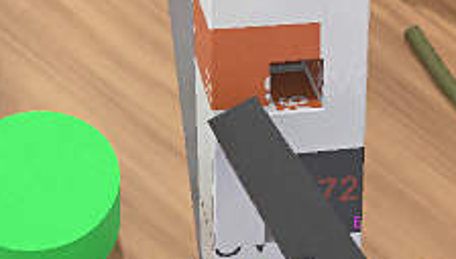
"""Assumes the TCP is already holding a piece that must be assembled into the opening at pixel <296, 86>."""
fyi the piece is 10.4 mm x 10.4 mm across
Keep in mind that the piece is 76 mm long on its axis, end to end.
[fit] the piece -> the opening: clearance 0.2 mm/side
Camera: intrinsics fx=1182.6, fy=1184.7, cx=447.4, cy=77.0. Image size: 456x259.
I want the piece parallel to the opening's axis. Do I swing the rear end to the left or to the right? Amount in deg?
left, 7°

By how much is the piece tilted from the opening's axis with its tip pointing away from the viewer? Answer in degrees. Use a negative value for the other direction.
-3

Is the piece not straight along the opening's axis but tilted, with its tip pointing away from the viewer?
no

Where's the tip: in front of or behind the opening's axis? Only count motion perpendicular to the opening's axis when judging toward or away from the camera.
behind

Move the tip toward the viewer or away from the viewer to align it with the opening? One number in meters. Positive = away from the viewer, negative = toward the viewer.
-0.0025

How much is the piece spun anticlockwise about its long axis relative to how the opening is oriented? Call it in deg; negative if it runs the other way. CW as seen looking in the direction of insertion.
22

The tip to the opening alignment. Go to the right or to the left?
right
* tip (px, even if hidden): (240, 126)
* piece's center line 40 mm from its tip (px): (307, 233)
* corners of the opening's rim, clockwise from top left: (269, 63), (324, 59), (323, 108), (269, 113)
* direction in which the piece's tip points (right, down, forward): [-0.43, -0.42, 0.80]
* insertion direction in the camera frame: [-0.30, -0.42, 0.85]
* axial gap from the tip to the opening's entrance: 0.0024 m
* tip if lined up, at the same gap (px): (299, 91)
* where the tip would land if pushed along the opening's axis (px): (238, 121)
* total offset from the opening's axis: 0.0134 m
